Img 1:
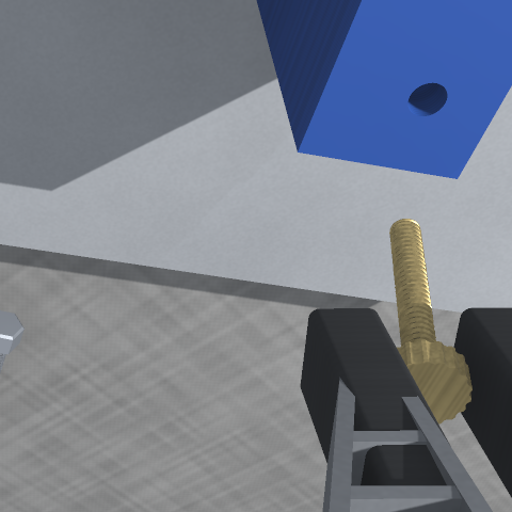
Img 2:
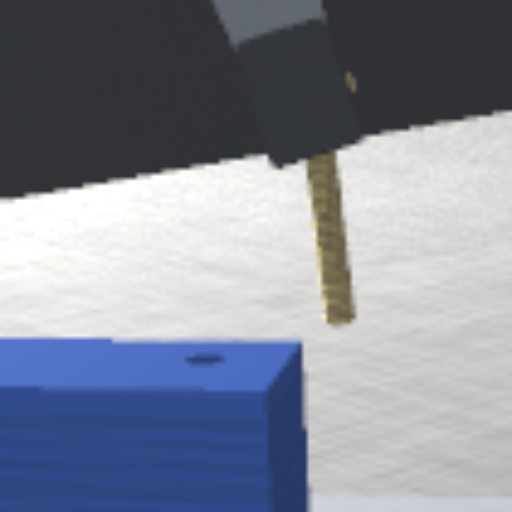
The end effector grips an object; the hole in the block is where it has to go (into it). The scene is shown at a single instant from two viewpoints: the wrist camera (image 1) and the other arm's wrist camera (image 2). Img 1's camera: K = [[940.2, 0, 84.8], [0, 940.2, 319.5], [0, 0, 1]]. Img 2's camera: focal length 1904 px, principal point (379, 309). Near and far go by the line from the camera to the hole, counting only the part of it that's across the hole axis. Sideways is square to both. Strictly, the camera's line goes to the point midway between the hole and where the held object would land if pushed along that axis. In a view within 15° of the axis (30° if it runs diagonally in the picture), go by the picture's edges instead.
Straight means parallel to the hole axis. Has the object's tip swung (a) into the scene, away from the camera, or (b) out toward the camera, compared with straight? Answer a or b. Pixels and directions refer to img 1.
a
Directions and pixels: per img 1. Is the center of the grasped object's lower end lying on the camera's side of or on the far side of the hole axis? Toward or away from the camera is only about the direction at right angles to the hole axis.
far side
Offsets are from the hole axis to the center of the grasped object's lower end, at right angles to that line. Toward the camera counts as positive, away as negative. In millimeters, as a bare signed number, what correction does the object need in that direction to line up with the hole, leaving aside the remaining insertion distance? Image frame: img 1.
15
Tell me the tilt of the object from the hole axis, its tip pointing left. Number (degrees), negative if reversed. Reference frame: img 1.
-7
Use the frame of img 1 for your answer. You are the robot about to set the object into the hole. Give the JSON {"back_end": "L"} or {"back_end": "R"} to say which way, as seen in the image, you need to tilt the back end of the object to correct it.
{"back_end": "R"}
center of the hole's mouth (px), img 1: (427, 99)
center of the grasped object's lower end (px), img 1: (405, 229)
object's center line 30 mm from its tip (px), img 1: (423, 385)
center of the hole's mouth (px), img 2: (205, 359)
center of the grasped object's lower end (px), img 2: (340, 319)
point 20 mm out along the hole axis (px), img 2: (196, 203)
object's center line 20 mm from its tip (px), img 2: (322, 170)
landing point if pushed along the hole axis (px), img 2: (341, 353)
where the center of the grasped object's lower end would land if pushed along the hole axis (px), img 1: (397, 208)
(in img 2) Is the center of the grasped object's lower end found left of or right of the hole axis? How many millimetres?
right, 17 mm
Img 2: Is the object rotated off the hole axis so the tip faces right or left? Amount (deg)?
right, 5°
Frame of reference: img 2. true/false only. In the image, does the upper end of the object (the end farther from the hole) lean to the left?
true
